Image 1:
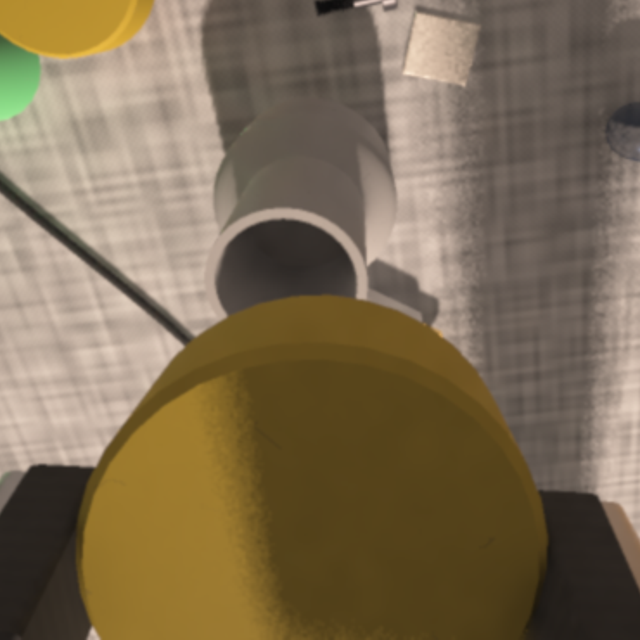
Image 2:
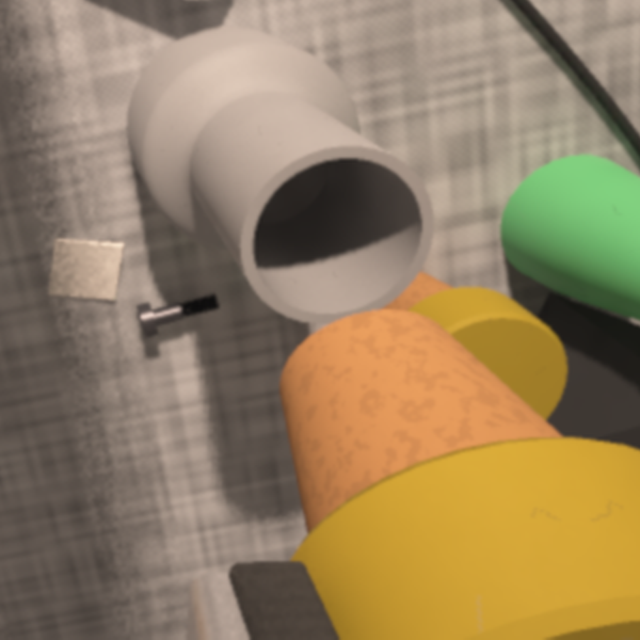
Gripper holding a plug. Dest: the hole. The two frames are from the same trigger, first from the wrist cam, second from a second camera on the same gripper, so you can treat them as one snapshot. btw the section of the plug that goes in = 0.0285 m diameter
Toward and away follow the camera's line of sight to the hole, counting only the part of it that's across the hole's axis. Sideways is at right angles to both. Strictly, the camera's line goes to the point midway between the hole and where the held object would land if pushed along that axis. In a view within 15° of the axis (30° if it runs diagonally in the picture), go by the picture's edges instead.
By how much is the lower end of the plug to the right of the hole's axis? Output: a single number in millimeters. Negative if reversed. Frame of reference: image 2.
-9.8
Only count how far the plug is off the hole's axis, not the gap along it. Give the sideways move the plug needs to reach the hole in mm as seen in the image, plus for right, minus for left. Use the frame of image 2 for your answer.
+9.8 mm
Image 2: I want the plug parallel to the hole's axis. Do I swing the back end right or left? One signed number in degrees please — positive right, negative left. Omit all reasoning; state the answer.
7.2
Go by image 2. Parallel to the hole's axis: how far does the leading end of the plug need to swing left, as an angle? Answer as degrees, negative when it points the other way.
7.2
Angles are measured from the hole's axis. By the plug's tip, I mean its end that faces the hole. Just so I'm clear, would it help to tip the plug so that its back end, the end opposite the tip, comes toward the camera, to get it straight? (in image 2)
Yes
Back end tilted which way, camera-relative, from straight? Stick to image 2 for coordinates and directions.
Away from the camera.
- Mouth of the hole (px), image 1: (286, 284)
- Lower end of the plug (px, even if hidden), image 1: (329, 371)
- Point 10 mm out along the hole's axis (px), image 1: (280, 309)
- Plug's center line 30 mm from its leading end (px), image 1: (318, 505)
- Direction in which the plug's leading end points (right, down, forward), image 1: [-0.02, -0.18, 0.98]
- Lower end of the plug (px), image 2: (366, 376)
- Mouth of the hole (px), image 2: (337, 238)
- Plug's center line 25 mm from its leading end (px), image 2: (481, 578)
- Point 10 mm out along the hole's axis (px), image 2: (364, 265)
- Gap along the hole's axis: 33.0 mm
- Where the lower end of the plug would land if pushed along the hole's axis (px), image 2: (277, 257)
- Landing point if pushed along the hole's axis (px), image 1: (336, 272)
